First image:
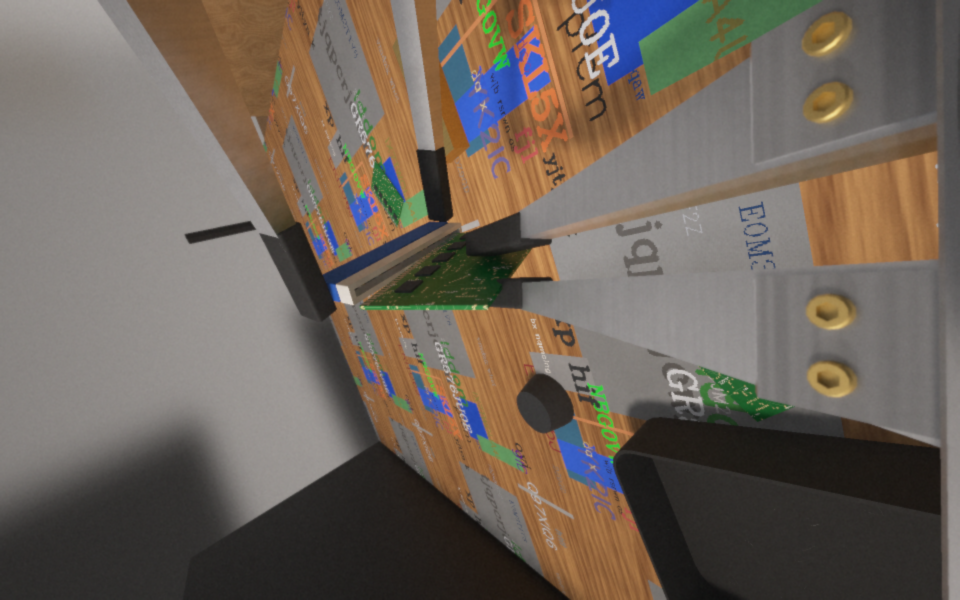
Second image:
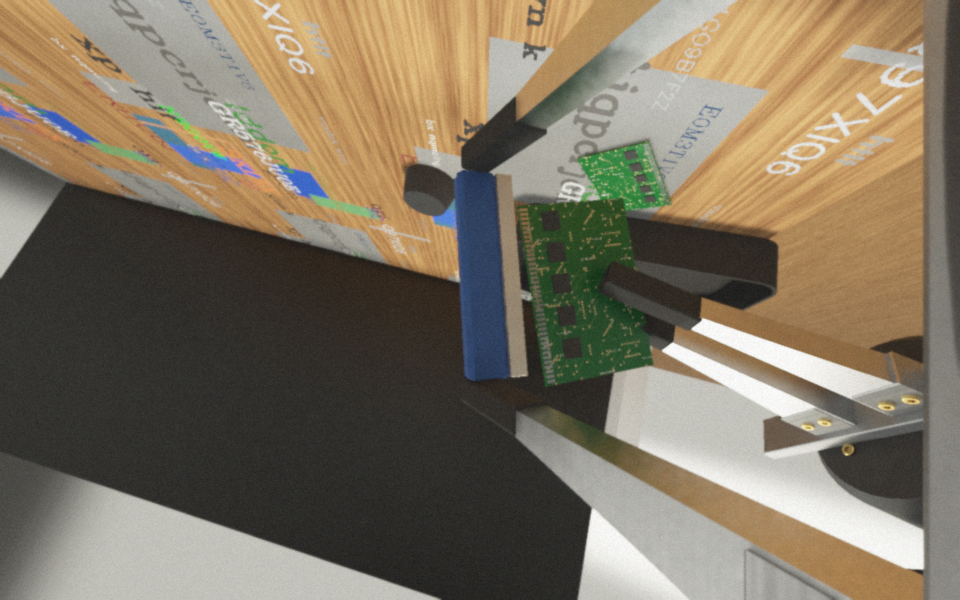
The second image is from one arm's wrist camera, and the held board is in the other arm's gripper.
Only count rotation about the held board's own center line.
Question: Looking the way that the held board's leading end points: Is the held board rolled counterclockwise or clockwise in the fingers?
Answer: Counterclockwise
